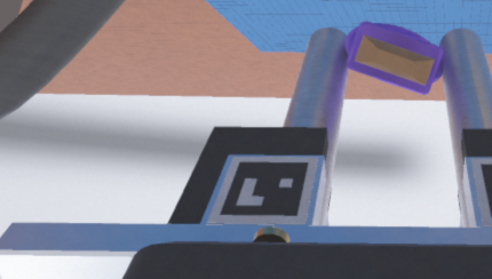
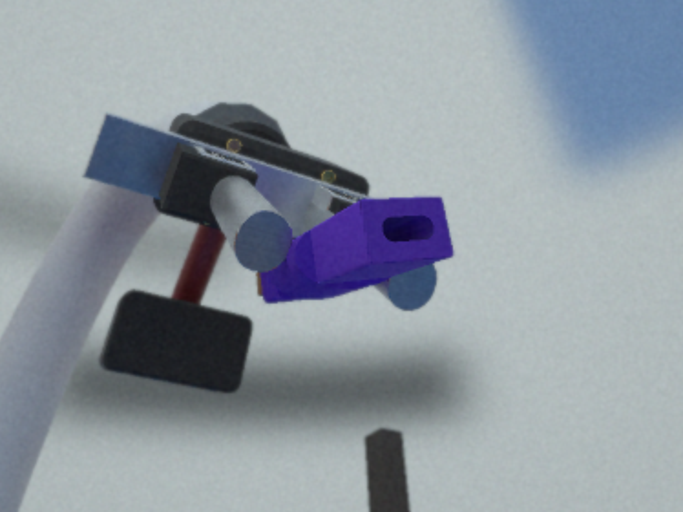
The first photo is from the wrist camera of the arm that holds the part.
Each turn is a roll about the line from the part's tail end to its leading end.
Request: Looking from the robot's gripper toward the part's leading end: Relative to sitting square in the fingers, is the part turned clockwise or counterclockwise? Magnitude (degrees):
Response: clockwise, 19 deg
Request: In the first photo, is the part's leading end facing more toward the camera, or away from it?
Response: away
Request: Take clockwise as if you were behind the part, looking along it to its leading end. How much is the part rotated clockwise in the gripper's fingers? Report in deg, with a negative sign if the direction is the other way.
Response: 19
